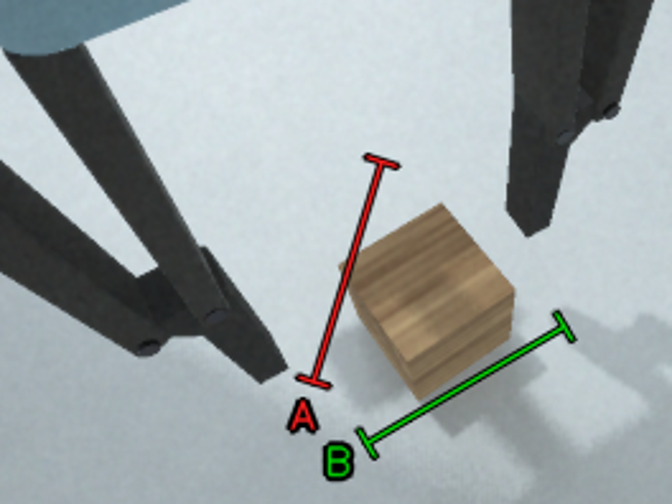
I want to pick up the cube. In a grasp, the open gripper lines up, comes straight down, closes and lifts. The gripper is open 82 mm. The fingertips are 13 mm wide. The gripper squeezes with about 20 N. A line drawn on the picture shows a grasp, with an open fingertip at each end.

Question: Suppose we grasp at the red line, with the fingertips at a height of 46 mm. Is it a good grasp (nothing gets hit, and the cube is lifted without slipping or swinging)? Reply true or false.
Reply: false
